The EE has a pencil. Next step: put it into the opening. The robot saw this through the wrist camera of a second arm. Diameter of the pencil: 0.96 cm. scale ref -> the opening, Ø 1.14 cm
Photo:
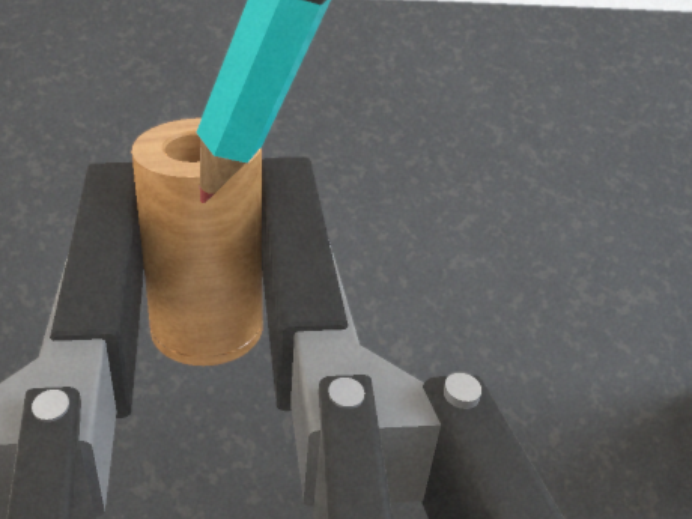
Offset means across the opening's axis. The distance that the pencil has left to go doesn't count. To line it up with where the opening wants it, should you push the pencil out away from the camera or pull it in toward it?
Push out
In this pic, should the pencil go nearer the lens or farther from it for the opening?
Farther
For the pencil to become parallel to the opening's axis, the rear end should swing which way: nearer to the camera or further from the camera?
further
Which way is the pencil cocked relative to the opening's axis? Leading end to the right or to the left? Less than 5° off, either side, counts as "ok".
left
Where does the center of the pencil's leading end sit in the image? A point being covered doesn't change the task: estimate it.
(202, 200)
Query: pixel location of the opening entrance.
(196, 145)
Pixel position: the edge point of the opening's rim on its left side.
(164, 147)
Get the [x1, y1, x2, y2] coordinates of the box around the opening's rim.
[164, 131, 228, 160]
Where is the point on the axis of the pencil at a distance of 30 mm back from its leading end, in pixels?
(274, 33)
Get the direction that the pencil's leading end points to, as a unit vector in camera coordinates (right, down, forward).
[-0.33, 0.71, 0.62]
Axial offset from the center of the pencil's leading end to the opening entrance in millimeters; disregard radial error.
2.5 mm
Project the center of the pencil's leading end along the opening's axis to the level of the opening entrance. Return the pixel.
(203, 214)
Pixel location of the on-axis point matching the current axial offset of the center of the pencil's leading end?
(196, 133)
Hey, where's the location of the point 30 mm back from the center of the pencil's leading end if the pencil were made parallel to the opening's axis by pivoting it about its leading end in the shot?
(192, 1)
